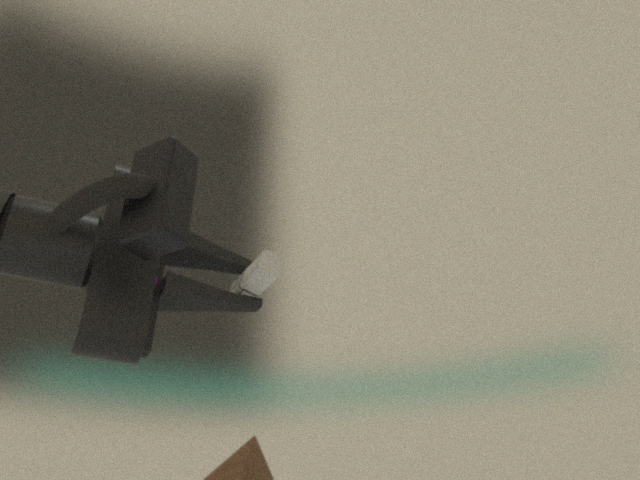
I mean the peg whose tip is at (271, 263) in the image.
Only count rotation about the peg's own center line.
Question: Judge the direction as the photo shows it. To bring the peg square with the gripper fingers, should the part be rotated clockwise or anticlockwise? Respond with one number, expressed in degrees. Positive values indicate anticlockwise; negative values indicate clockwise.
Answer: 16

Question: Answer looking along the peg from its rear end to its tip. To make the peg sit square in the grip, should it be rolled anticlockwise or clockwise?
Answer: clockwise
